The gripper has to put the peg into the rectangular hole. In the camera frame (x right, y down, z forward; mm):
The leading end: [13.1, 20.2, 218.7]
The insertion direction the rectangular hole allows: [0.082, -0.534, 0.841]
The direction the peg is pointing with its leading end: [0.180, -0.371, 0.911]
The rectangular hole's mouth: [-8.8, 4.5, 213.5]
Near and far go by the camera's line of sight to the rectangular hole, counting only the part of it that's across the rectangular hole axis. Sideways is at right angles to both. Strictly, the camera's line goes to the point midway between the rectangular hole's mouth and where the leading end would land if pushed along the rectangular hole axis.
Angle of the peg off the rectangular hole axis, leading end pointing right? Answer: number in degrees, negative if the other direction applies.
7

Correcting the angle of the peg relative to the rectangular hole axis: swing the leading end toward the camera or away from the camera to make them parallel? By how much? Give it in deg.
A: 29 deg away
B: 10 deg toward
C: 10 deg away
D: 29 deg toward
B

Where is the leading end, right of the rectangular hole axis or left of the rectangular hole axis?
Right

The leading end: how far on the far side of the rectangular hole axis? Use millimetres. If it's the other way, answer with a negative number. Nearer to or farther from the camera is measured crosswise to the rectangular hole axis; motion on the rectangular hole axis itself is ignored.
13.8
